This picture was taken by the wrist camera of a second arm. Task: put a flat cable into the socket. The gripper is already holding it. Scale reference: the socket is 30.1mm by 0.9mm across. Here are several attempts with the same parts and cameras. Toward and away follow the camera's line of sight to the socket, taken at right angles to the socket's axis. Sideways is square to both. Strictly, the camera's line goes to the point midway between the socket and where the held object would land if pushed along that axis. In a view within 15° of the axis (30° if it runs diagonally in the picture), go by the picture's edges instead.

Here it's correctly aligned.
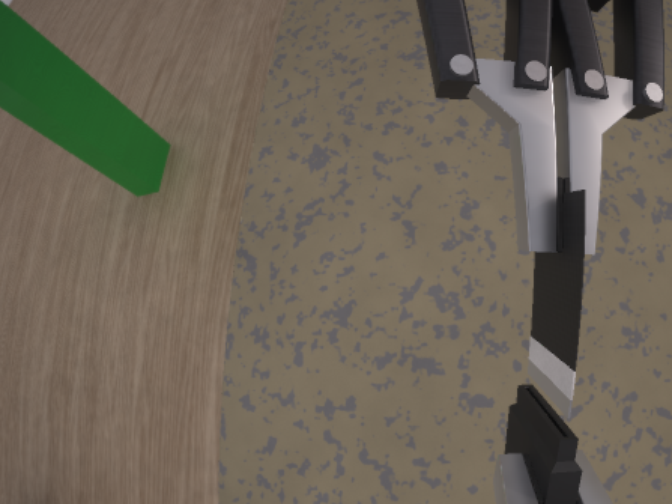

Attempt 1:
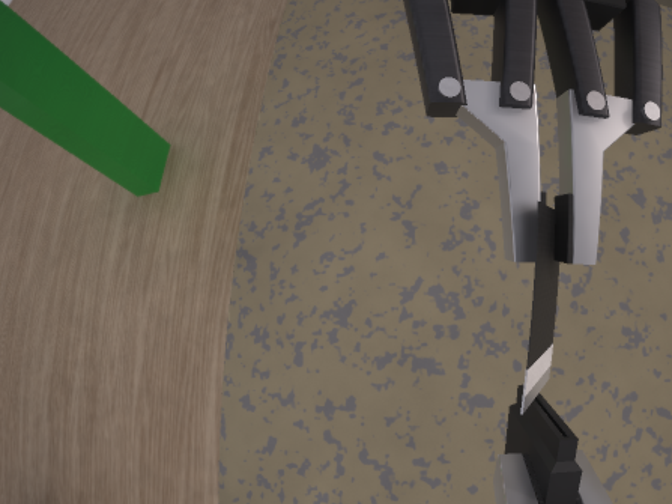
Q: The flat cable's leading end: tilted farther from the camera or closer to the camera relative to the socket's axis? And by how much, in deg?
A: Closer, 1 degree
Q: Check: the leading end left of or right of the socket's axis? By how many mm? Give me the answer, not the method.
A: Left, 2 mm
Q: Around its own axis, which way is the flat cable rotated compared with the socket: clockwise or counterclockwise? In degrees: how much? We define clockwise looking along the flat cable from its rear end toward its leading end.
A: Clockwise, 31 degrees
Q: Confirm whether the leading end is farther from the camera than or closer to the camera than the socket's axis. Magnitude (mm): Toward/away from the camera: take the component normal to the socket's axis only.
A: Farther, 6 mm
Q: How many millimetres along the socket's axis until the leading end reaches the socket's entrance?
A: 1 mm

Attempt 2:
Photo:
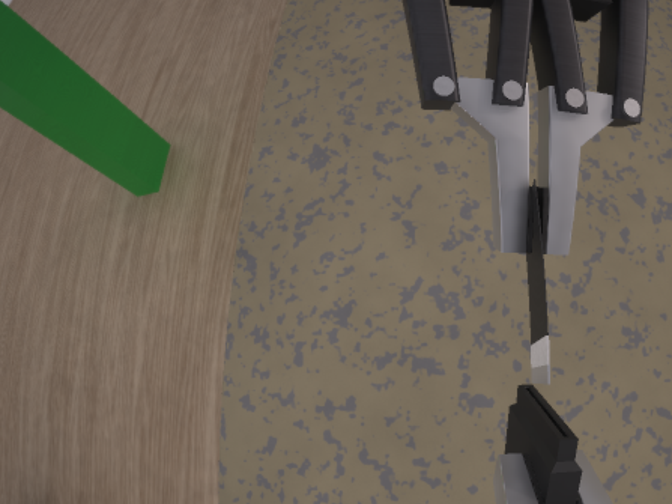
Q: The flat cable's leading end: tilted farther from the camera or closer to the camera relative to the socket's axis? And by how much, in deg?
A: Closer, 18 degrees
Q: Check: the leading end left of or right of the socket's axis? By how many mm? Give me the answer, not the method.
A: Left, 2 mm
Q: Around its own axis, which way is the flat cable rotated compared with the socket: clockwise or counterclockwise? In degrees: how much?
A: Clockwise, 11 degrees
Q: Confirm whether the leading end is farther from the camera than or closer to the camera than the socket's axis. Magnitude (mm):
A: Farther, 2 mm
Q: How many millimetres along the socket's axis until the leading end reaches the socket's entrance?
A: 5 mm

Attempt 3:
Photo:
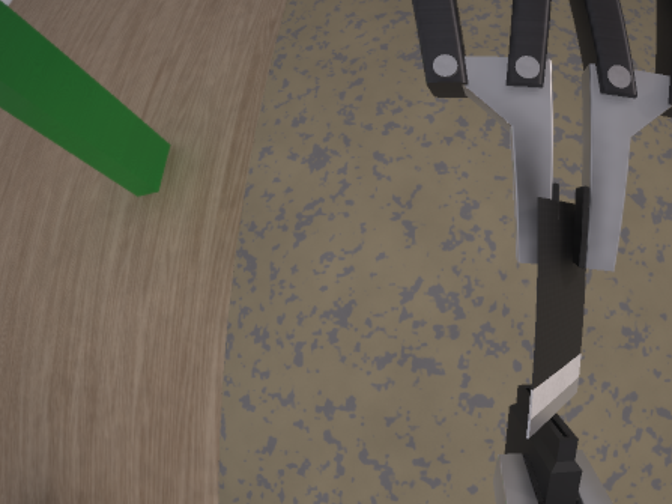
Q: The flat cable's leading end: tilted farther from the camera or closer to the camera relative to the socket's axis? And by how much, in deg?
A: Farther, 1 degree
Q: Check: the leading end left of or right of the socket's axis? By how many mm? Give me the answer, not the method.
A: Right, 3 mm
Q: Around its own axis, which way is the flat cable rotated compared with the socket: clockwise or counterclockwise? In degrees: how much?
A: Clockwise, 41 degrees
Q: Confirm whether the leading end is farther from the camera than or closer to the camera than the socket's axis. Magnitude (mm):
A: Closer, 6 mm
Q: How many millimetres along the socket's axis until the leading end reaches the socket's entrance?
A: 2 mm

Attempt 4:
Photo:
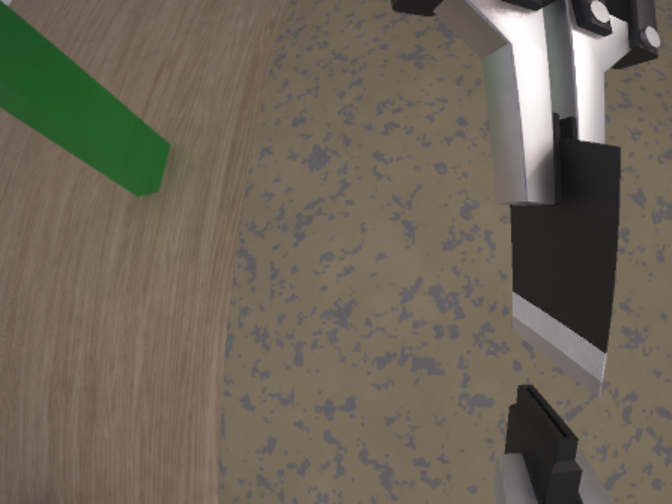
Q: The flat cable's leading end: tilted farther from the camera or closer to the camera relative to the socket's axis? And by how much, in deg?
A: Farther, 18 degrees
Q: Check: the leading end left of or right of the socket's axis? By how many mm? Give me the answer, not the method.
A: Right, 1 mm
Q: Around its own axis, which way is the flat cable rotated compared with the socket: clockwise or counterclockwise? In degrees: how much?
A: Counterclockwise, 19 degrees
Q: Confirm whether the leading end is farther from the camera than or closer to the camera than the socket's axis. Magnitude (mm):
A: Closer, 8 mm
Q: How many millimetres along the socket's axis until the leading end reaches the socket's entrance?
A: 14 mm
